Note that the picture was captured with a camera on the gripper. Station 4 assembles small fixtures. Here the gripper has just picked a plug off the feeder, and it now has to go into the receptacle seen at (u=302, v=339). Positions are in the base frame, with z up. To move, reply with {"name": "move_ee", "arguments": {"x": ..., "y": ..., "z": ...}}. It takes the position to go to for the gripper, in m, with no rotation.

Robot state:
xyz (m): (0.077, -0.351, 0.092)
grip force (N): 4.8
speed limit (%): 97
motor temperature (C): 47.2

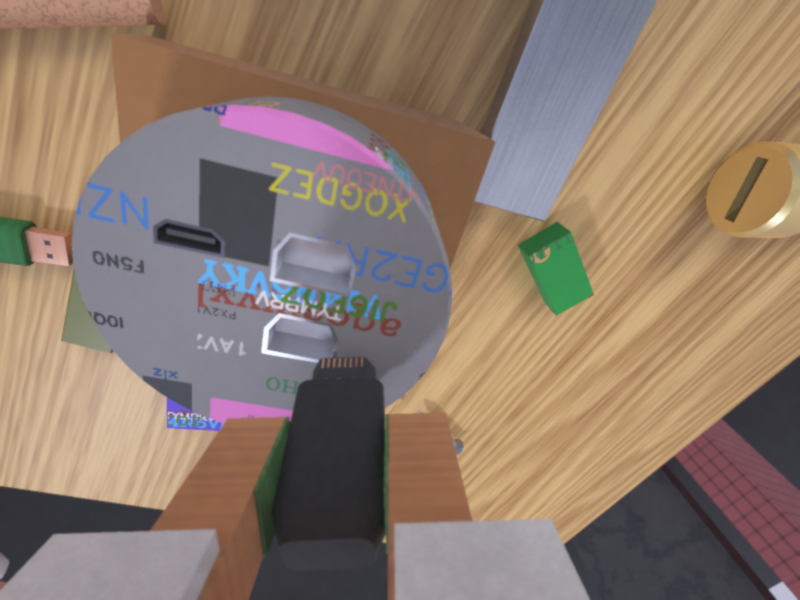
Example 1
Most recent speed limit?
97%

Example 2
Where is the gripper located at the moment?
(0.077, -0.351, 0.092)

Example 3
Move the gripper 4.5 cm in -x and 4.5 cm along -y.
{"name": "move_ee", "arguments": {"x": 0.032, "y": -0.396, "z": 0.092}}
